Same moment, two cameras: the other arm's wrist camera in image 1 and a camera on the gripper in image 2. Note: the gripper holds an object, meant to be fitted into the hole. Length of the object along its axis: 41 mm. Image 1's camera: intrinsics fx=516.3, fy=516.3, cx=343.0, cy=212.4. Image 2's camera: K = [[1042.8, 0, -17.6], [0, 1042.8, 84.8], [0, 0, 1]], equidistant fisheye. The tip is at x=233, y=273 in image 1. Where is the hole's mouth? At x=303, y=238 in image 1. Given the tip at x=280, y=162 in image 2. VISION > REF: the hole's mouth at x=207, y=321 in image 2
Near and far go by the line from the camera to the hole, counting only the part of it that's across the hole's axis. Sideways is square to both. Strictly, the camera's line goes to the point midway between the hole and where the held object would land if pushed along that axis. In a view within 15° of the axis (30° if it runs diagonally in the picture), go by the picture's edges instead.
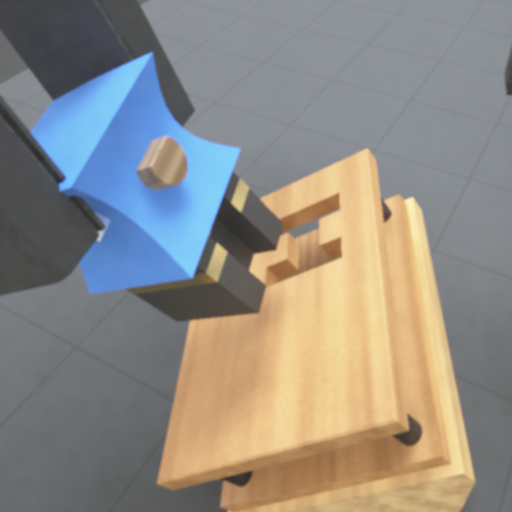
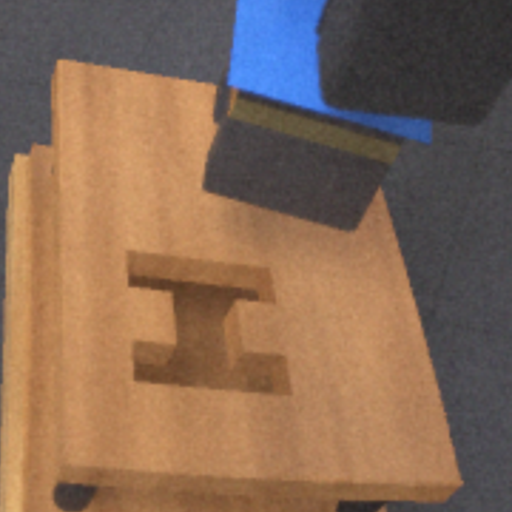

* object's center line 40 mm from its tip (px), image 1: x=67, y=138
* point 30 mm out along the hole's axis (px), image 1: x=219, y=152
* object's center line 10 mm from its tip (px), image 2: x=306, y=103
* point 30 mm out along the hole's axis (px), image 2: x=298, y=154
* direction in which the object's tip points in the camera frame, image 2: [-0.14, 0.77, 0.63]
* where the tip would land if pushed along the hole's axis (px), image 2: x=244, y=231
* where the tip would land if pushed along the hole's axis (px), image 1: x=273, y=306
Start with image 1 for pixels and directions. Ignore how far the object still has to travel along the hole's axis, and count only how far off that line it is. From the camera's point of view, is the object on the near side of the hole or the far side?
The near side.
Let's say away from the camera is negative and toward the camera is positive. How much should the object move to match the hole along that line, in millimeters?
-8.6 mm
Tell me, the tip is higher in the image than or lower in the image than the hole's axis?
lower
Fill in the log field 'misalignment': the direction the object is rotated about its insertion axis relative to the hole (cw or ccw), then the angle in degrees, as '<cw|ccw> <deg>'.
cw 13.3
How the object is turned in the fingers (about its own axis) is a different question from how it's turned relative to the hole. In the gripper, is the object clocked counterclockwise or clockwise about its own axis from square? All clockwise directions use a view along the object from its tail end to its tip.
clockwise
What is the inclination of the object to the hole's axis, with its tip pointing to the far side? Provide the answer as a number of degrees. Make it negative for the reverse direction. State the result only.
2.7
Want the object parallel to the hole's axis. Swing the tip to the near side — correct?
yes
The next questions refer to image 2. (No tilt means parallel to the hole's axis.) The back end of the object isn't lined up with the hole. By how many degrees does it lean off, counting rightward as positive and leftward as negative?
-2.5°
